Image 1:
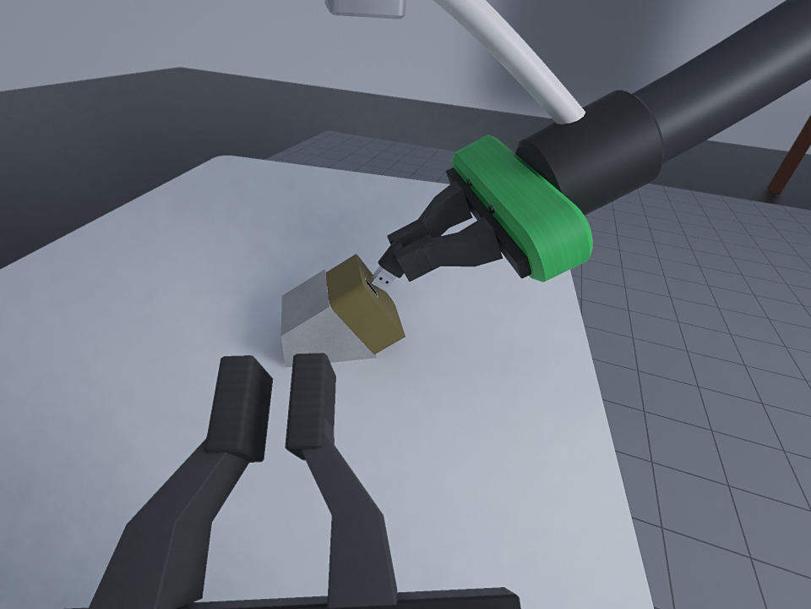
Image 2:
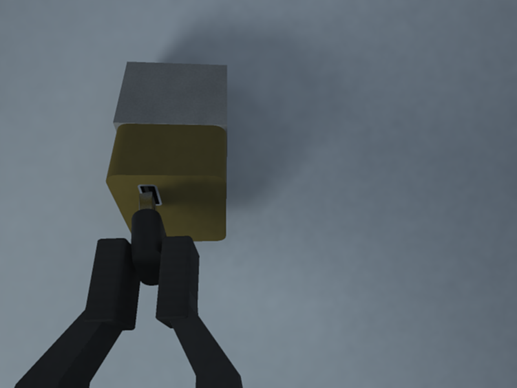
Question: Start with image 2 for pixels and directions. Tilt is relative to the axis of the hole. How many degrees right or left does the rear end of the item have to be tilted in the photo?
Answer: 6° left.
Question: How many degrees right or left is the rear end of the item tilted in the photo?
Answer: 6° right.
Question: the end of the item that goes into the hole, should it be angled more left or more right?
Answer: right
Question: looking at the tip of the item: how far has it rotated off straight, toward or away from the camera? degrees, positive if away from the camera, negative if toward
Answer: +20°
